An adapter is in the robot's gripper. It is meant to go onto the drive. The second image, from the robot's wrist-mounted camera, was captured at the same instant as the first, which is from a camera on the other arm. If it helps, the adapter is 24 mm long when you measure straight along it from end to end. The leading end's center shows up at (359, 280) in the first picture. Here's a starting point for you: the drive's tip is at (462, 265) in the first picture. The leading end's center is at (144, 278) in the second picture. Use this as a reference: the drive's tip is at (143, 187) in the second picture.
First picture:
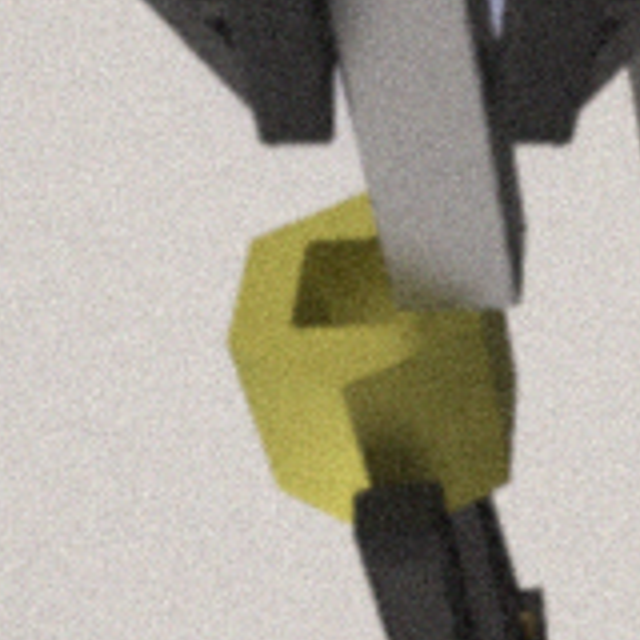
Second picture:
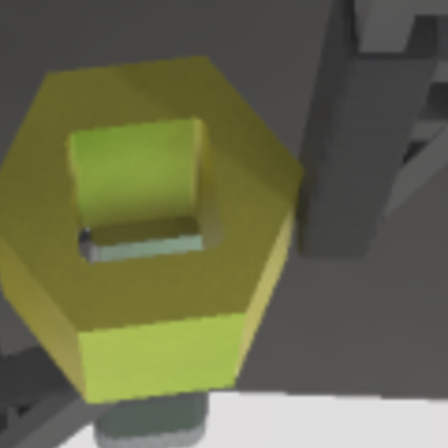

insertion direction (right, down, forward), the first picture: [-0.16, -0.70, -0.70]
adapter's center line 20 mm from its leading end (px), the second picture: (144, 206)

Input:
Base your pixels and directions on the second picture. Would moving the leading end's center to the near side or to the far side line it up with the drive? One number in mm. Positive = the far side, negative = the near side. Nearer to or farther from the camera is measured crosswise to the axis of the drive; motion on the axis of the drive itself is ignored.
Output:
11
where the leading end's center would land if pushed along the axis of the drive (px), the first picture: (359, 279)
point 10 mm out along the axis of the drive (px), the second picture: (143, 149)

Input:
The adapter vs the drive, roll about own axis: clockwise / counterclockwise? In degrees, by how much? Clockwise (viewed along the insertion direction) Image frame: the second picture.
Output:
0°
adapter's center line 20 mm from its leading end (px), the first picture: (393, 410)
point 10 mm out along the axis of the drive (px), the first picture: (476, 334)
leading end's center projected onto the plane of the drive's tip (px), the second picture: (144, 279)

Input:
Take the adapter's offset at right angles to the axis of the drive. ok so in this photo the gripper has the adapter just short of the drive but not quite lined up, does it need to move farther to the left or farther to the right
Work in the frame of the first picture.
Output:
farther to the right

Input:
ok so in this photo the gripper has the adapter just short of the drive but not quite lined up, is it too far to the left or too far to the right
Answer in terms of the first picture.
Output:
too far to the left
